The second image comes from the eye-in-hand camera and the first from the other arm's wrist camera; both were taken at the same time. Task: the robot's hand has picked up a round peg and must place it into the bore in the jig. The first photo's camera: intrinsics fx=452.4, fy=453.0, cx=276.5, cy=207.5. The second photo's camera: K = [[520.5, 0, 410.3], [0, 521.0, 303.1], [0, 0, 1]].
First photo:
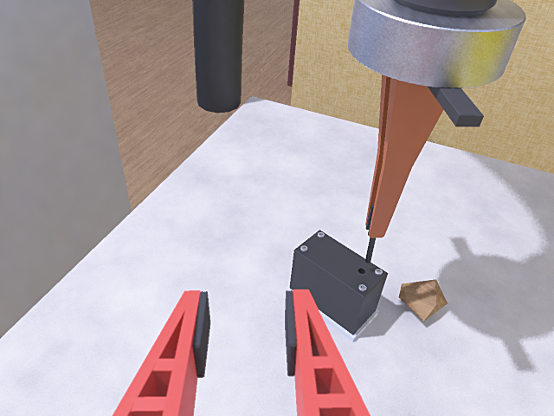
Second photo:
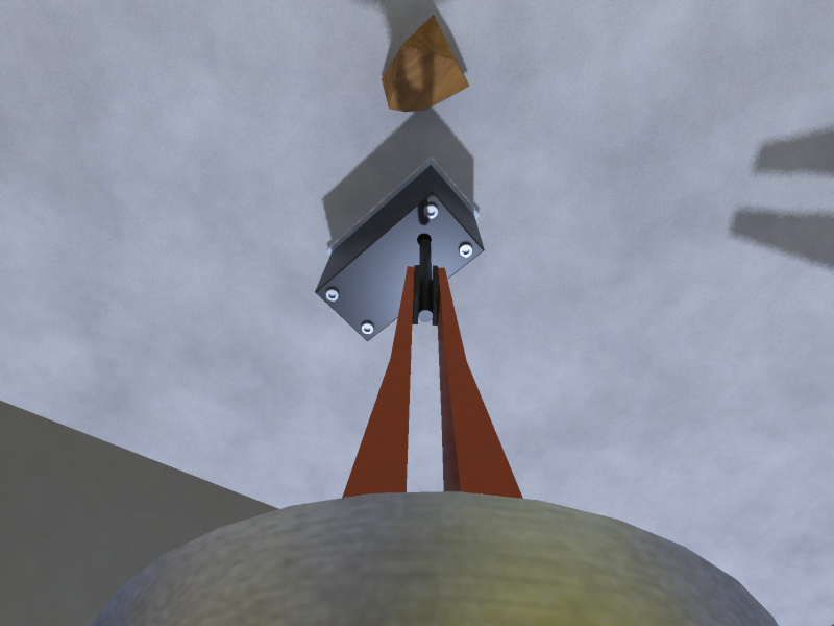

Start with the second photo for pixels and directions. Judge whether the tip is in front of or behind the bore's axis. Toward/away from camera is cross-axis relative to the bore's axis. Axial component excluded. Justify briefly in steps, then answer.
The second photo: tip at (425, 244), bore at (424, 239)
The first photo: tip at (368, 260), bore at (361, 270)
Let g be the gap along the axis, d the offset away from the second photo's camera, and s the offset to the right in the second photo
s ≈ 0.4 mm
In the second photo it looks 1.6 mm out along the axis: 0.34 g + 0.94 d = 1.6
In the first photo it looks 8.2 mm out along the axis: 0.68 g - 0.33 d - 0.65 s = 8.2
Solving: g = 11.3 mm, d = -2.4 mm
=> in front

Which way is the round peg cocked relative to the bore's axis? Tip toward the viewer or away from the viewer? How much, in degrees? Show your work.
Tip at (425, 244)
50 mm back along its center line: (425, 311)
If it were straight, that would be at (426, 304)
The difference has a component of 7.2 px away from the viewer
At about 3.0 px/mm, that's 7.2 / 3.0 = 2.4 mm
Its tail end leans asin(2.4 / 50) = 3° that way, so its tip points toward the viewer
=> toward, 3°

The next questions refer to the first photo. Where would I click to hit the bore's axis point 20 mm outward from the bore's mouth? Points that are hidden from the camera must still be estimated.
(367, 252)

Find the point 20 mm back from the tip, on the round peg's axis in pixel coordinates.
(372, 241)

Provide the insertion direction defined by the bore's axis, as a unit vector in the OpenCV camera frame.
[-0.06, 0.75, 0.66]

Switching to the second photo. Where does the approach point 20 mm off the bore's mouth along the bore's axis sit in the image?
(424, 258)

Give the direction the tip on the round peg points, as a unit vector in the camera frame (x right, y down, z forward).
[0.02, -0.50, 0.87]

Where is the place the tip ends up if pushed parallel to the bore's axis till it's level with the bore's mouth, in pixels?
(425, 234)

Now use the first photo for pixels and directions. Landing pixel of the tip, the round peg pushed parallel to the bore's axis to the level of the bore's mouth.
(365, 271)
